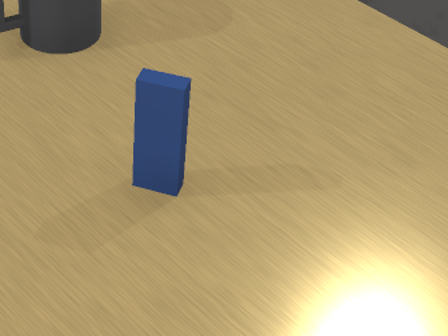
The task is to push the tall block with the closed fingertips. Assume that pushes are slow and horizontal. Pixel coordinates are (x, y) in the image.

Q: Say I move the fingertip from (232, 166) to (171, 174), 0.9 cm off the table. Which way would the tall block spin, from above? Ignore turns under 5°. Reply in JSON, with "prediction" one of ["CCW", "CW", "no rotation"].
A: {"prediction": "CW"}
